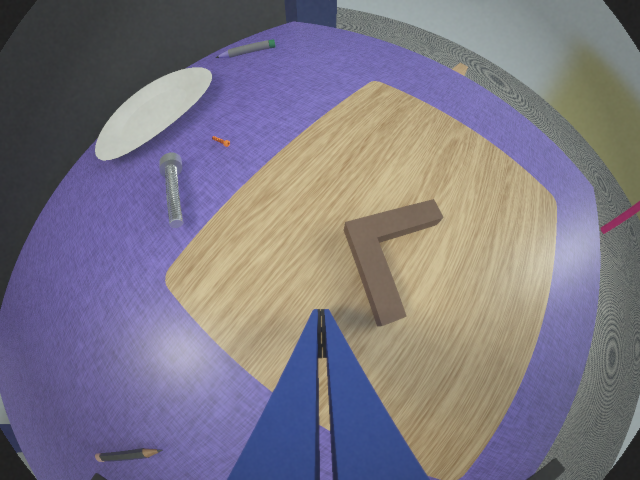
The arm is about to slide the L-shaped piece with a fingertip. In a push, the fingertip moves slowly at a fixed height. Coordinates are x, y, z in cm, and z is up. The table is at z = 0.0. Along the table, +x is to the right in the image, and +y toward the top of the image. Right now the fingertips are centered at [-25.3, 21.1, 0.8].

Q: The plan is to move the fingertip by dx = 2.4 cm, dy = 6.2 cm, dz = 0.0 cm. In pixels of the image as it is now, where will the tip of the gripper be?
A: [357, 226]

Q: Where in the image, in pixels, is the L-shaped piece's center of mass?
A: [388, 246]

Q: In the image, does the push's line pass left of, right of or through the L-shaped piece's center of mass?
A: Left of it

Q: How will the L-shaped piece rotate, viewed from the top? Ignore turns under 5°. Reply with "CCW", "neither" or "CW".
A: CW
